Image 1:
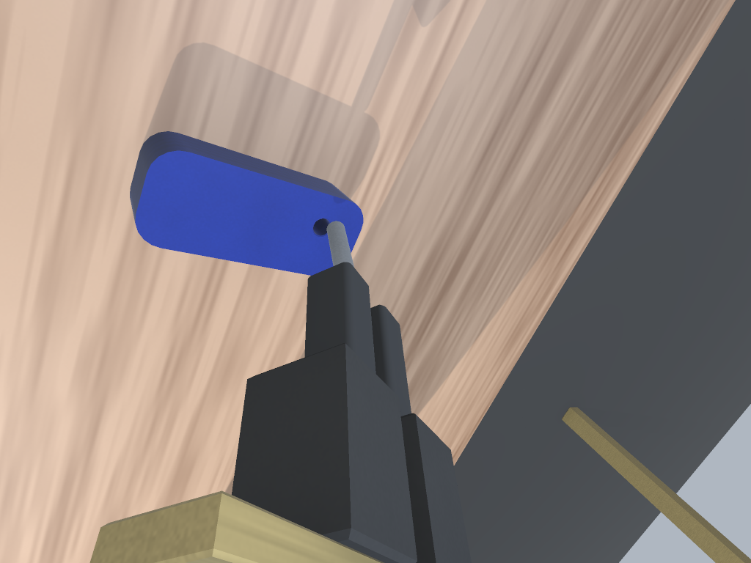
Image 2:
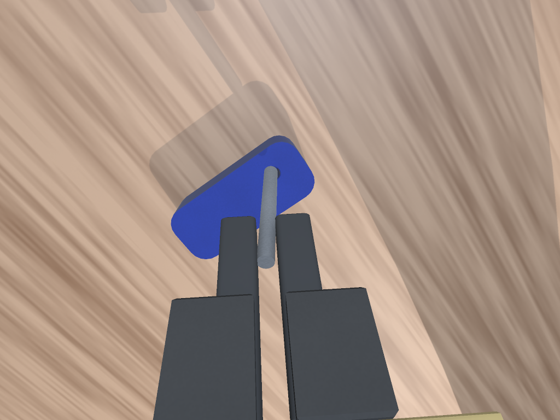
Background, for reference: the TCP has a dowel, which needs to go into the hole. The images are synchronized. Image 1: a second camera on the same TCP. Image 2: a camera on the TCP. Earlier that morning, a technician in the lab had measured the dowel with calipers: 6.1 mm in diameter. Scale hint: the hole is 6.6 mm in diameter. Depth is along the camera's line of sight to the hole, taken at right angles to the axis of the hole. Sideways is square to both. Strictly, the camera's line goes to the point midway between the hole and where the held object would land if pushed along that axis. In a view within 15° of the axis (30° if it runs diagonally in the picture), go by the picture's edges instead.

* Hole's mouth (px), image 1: (322, 227)
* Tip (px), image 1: (335, 228)
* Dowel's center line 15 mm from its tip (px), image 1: (341, 254)
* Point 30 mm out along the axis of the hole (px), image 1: (359, 266)
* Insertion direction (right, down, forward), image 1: [-0.45, -0.48, 0.75]
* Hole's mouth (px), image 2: (273, 173)
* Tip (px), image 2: (270, 171)
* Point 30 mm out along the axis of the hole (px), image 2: (276, 191)
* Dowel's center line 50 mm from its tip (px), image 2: (266, 247)
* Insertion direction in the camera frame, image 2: [-0.04, -0.33, 0.94]
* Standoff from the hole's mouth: 8.1 mm
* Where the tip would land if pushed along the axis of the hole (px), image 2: (270, 167)
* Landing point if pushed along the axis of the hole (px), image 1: (326, 219)
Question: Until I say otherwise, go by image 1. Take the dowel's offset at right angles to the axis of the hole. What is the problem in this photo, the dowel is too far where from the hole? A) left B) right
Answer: B
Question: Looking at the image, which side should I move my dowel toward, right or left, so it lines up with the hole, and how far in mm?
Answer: Left, 3.0 mm
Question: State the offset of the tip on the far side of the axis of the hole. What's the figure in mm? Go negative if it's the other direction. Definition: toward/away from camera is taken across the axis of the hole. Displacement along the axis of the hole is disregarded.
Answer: -1.1
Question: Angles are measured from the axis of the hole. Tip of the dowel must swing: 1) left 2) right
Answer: 1
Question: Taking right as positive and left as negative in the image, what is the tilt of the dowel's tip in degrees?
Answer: 17°
